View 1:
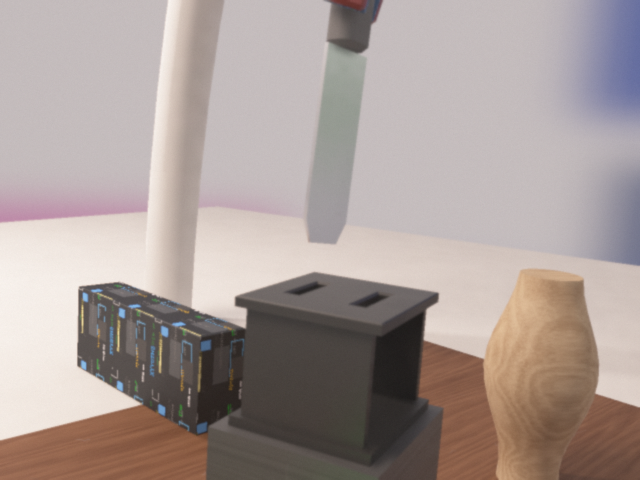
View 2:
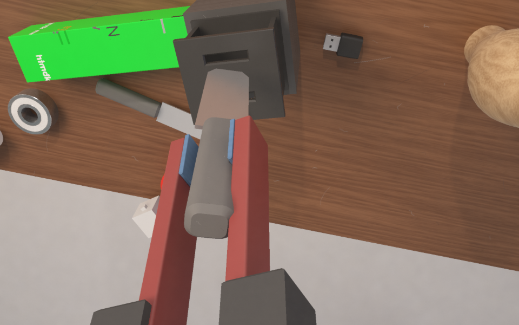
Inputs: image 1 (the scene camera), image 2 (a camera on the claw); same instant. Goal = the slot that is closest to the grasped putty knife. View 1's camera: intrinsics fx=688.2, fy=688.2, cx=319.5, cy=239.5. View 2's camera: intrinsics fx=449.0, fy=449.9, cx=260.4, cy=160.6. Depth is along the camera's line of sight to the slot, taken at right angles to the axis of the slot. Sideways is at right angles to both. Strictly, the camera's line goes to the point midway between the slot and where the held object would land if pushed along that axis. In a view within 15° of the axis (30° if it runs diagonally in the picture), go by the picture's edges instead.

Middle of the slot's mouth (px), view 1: (308, 287)
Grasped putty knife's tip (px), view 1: (322, 243)
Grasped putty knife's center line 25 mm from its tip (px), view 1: (331, 172)
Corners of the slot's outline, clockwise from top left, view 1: (286, 292), (318, 281), (329, 283), (298, 294)
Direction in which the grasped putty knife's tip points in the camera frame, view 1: [-0.12, 0.99, 0.04]
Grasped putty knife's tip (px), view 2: (228, 70)
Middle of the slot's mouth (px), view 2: (226, 57)
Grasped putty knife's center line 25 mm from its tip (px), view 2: (226, 88)
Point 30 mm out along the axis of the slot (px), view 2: (215, 78)
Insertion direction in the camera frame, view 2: [0.10, -0.52, 0.85]
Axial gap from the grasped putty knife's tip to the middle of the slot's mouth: 15.6 mm
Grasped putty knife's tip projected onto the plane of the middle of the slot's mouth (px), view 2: (233, 60)
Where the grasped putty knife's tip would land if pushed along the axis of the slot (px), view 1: (319, 286)
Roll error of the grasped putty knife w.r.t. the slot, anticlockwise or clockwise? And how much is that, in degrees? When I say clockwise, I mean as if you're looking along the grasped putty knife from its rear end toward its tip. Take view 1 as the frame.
17 degrees clockwise
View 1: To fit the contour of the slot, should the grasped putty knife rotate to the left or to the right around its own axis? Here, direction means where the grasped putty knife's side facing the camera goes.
Right
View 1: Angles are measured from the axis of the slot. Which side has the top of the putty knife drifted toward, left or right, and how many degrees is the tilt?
Right, 3°
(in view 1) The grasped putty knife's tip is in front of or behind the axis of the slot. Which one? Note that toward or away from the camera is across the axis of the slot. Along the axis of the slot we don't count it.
Behind
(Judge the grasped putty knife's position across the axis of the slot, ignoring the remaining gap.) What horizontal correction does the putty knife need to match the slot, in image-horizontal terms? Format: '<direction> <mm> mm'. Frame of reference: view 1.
left 3.6 mm
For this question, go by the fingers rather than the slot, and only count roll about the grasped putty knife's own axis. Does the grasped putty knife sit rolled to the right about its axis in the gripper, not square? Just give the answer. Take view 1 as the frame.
No
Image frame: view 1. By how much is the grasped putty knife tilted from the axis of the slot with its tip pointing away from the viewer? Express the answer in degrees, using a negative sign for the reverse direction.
-6
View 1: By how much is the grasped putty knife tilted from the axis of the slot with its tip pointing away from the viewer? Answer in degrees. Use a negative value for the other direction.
-6
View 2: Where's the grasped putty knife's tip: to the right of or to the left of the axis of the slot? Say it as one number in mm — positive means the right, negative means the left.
4.4
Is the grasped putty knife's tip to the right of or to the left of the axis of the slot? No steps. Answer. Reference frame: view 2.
Right
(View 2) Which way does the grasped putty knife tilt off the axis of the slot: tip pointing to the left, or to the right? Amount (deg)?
6 degrees left
